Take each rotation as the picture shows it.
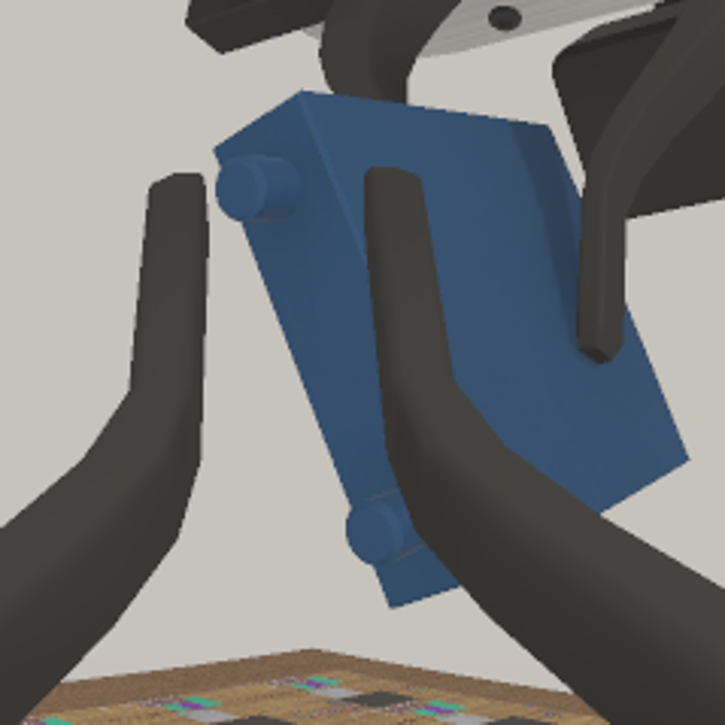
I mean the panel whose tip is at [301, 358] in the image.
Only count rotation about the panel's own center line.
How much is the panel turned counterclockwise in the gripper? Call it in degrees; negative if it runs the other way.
+16

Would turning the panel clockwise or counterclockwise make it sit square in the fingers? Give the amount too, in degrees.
clockwise, 16 degrees
